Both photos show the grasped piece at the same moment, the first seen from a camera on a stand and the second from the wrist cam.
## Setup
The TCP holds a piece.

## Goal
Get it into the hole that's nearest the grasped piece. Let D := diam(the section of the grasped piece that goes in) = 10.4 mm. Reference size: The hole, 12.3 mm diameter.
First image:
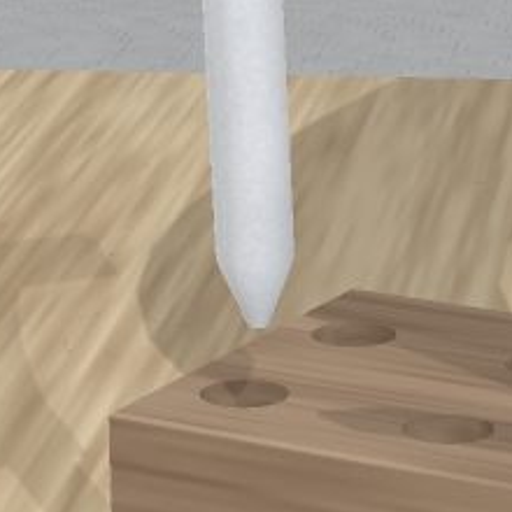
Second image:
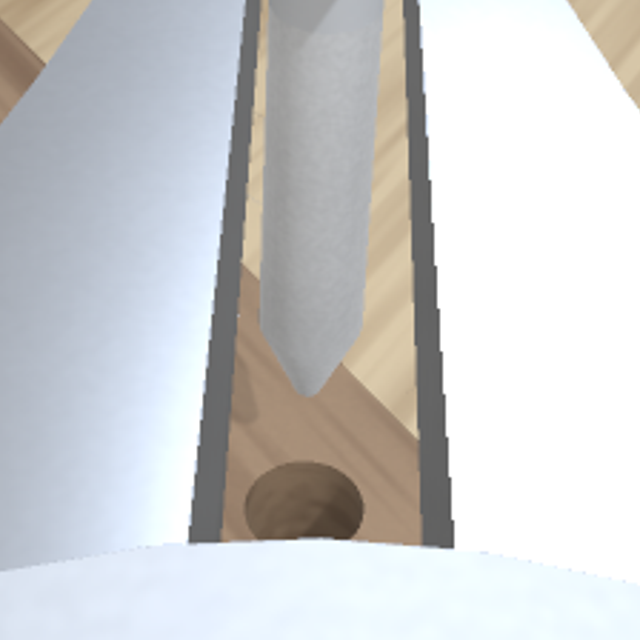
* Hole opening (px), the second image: [304, 507]
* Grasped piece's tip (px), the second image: [307, 386]
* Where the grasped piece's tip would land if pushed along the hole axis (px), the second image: [306, 465]
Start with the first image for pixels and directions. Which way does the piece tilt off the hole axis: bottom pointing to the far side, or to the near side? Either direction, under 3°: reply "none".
none
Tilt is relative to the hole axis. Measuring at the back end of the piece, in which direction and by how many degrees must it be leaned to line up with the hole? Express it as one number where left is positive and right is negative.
-2°
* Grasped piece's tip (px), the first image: [258, 325]
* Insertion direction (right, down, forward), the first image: [0.02, 0.96, 0.29]
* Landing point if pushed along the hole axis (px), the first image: [259, 405]
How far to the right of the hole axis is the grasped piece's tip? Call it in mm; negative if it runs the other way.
2.0
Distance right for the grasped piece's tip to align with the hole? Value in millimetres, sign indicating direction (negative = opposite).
-2.0
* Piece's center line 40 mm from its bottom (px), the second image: [322, 74]
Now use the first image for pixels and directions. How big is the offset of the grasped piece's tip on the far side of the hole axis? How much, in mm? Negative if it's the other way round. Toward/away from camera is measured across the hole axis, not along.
-5.1
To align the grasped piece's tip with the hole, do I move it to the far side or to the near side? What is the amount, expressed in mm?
Far side, 5.1 mm
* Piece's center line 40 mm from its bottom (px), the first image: [244, 29]
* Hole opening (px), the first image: [244, 393]
